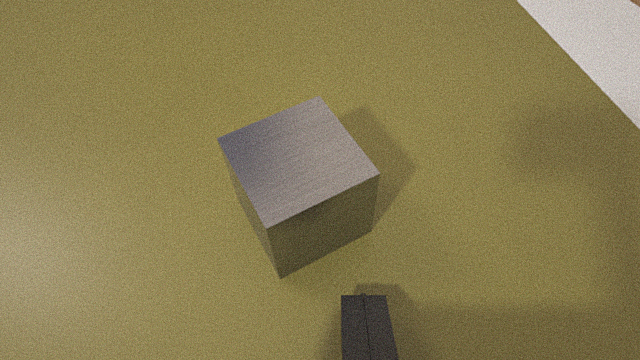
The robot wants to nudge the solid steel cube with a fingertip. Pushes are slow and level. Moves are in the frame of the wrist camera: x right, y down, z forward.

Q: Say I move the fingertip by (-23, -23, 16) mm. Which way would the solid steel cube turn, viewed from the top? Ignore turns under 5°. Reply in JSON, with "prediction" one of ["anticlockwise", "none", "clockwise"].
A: {"prediction": "clockwise"}

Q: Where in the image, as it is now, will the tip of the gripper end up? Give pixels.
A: (296, 234)
